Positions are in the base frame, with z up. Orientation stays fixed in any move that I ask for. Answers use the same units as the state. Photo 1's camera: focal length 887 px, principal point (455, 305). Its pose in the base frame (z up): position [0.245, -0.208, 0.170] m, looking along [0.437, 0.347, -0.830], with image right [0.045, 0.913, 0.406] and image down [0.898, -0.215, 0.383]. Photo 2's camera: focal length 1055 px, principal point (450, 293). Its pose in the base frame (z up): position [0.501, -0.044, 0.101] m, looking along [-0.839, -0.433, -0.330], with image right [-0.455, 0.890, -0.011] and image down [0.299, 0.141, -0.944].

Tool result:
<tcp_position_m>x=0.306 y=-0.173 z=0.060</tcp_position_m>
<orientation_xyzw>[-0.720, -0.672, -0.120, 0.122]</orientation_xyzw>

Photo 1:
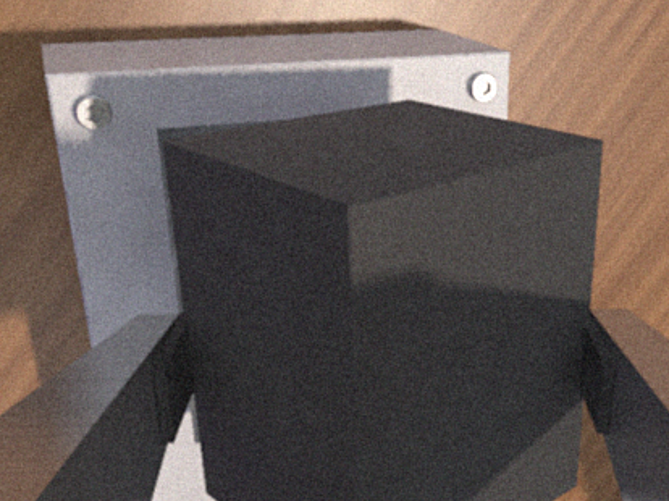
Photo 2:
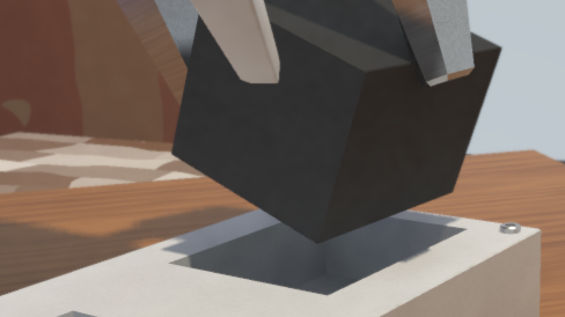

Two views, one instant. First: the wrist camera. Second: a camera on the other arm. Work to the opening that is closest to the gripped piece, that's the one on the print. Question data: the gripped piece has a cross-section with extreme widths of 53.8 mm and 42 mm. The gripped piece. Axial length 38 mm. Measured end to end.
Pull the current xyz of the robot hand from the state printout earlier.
x=0.306 y=-0.173 z=0.060
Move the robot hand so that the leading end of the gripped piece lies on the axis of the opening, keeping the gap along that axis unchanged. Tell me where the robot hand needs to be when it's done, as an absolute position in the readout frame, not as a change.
x=0.311 y=-0.169 z=0.060
